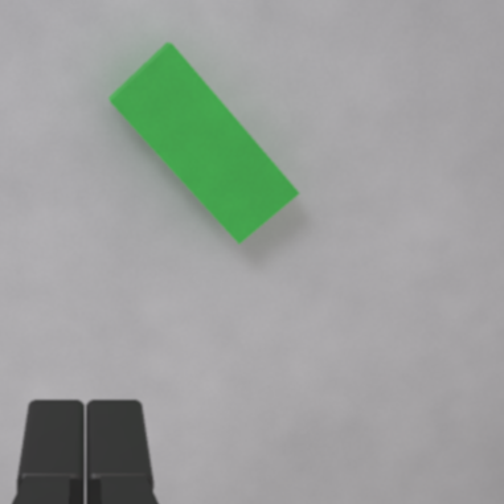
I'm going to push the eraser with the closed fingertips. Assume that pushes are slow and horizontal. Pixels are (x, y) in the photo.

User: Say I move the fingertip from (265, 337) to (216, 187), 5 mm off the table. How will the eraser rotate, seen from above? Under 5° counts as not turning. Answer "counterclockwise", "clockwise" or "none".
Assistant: none
